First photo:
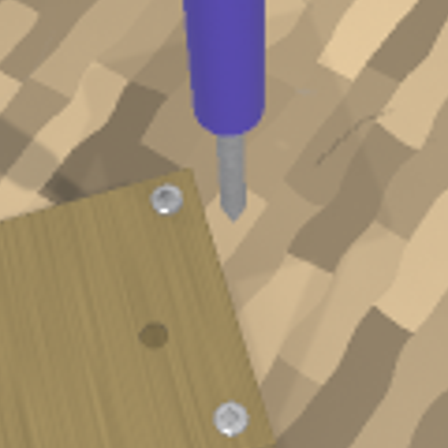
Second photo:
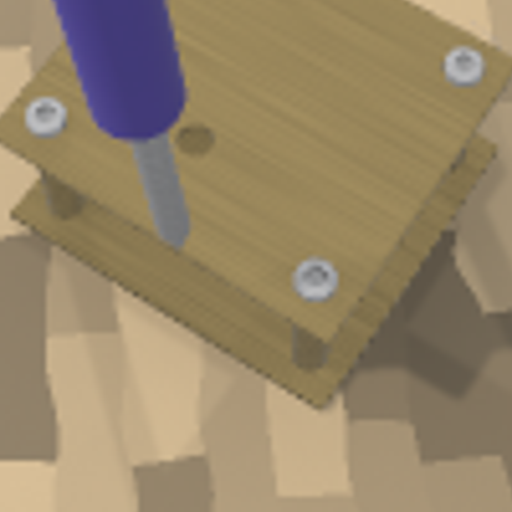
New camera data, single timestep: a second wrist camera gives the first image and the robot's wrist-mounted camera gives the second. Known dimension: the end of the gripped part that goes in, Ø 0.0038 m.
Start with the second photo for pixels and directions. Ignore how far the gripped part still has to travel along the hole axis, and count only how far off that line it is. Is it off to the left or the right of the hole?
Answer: left
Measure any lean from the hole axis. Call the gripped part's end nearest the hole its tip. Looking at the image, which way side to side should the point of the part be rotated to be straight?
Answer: Left
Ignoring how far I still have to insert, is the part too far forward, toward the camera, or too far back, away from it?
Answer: It's too far forward.
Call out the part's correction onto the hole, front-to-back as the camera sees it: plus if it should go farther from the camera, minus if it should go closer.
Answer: +19.7 mm
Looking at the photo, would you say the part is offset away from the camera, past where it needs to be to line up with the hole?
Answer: No
